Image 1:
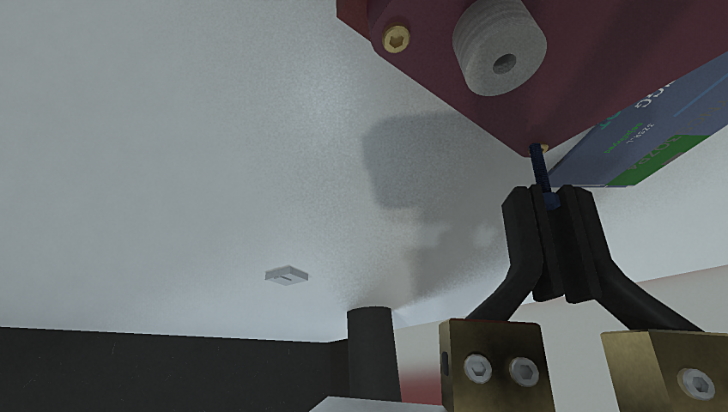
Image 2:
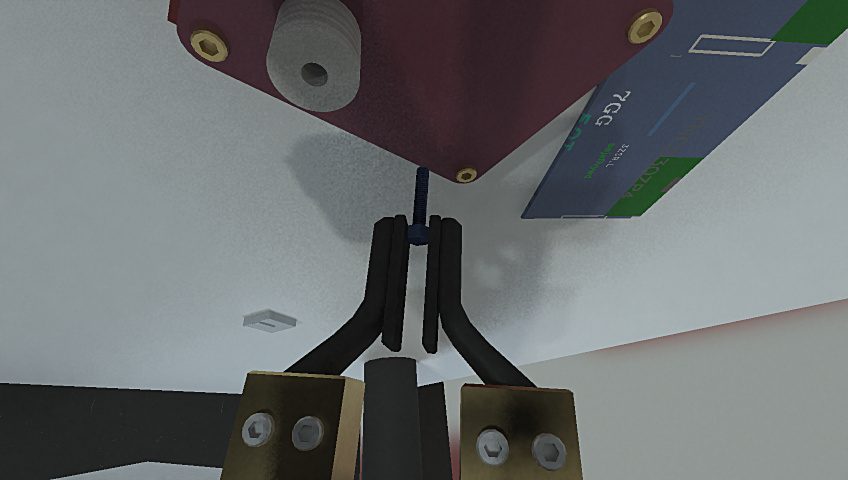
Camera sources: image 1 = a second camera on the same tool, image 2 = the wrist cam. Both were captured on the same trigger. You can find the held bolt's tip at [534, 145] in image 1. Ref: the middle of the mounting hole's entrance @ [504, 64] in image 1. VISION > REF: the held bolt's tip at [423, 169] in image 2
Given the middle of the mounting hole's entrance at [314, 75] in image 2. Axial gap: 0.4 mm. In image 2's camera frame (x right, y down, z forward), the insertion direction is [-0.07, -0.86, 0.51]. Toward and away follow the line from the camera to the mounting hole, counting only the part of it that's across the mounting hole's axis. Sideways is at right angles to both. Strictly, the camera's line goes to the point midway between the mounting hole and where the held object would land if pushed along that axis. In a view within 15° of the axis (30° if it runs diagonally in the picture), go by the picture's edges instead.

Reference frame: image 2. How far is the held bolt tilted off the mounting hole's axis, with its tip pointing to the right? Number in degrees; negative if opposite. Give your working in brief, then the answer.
Tip at [423, 169]
10 mm back along its center line: [420, 207]
If it were straight, that would be at [426, 204]
The difference has a component of 5.4 px to the left
At about 4.53 px/mm, that's 5.4 / 4.53 = 1.2 mm
Its tail end leans asin(1.2 / 10) = 7° that way, so its tip points to the right
Answer: 7
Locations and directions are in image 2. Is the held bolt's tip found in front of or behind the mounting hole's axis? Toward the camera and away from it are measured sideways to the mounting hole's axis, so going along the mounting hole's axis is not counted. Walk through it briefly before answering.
Image 2: tip at [423, 169], mounting hole at [314, 75]
Image 1: tip at [534, 145], mounting hole at [504, 64]
Let g be the gap along the axis, d the offset away from image 2's camera, and s the offset to the right in image 2
s ≈ 21.0 mm
In image 2 it looks 13.2 mm out along the axis: 0.58 g + 0.79 d - 0.22 s = 13.2
In image 1 it looks -2.3 mm across the axis (right is positive): -0.74 d + 0.68 s = -2.3
Solving: g = 0.2 mm, d = 22.4 mm
Answer: behind
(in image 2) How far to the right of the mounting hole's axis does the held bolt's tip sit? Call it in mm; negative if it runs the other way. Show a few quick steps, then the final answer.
Tip at [423, 169], mounting hole at [314, 75]
Gap along the axis ≈ 0.4 mm
Pushed straight in, it lands at [422, 168]
Its miss has a component of 105.3 px to the right
Scale that way ≈ 5.01 px/mm
Offset = 105.3 / 5.01 = 21.0 mm
Answer: 21.0
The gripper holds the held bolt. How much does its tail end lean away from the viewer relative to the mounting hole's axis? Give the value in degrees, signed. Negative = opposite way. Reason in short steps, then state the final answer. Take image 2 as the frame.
Tip at [423, 169]
10 mm back along its center line: [420, 207]
If it were straight, that would be at [426, 204]
The difference has a component of 3.1 px away from the viewer
At about 2.78 px/mm, that's 3.1 / 2.78 = 1.1 mm
Its tail end leans asin(1.1 / 10) = 6° that way, so its tip points toward the viewer
Answer: 6
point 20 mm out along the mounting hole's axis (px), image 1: [542, 139]
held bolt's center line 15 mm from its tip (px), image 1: [545, 194]
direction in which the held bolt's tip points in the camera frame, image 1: [0.06, -0.90, 0.42]
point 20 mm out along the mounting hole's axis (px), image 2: [302, 162]
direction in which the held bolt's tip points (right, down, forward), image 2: [0.06, -0.90, 0.42]
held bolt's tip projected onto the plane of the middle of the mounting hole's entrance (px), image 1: [534, 144]
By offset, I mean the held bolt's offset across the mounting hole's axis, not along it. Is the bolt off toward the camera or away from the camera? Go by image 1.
away from the camera
